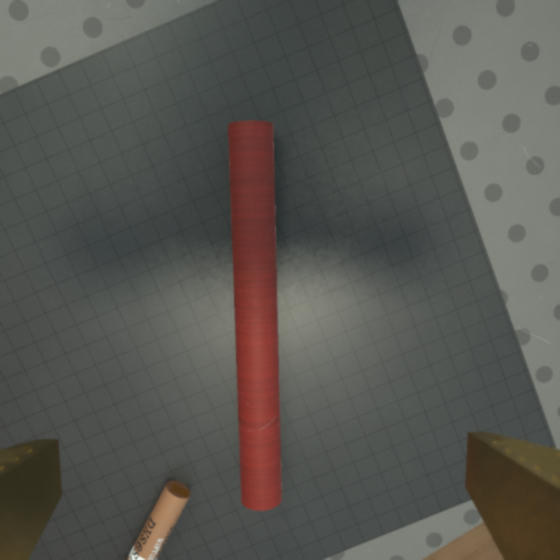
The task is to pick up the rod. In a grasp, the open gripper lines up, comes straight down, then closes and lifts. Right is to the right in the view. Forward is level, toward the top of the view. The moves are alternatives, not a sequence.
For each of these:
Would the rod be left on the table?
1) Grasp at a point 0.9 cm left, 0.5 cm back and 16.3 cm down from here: Yes.
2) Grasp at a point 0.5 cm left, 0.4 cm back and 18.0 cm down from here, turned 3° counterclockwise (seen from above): No.
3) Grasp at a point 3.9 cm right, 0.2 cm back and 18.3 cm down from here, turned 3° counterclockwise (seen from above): Yes.
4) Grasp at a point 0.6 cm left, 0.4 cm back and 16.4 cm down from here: Yes.
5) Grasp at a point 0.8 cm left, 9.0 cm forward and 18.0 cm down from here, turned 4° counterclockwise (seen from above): No.
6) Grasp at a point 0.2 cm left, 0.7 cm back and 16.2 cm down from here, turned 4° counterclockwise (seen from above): Yes.
